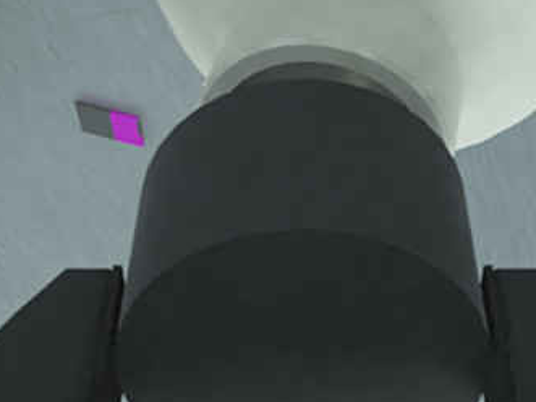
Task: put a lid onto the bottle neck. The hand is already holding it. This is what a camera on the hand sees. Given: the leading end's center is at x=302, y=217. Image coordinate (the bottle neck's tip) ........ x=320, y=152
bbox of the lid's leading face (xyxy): [141, 77, 463, 330]
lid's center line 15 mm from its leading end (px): x=302, y=307
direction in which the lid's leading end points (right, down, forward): [0.00, -0.72, 0.69]
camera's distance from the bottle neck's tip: 13.4 cm
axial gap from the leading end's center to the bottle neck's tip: 11 mm
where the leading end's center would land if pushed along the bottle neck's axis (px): x=320, y=155
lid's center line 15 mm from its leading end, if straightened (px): x=275, y=313

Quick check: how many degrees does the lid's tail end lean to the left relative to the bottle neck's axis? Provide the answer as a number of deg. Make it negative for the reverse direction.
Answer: -10

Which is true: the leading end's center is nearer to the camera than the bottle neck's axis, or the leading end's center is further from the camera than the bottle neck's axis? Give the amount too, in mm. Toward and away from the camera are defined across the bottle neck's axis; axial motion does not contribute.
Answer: further, 1 mm

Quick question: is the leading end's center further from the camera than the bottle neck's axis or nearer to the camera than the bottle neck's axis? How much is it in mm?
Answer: further, 1 mm

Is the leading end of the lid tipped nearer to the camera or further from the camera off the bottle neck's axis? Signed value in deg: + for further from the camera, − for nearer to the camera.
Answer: +7

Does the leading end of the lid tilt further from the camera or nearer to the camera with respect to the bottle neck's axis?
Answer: further
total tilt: 12 degrees
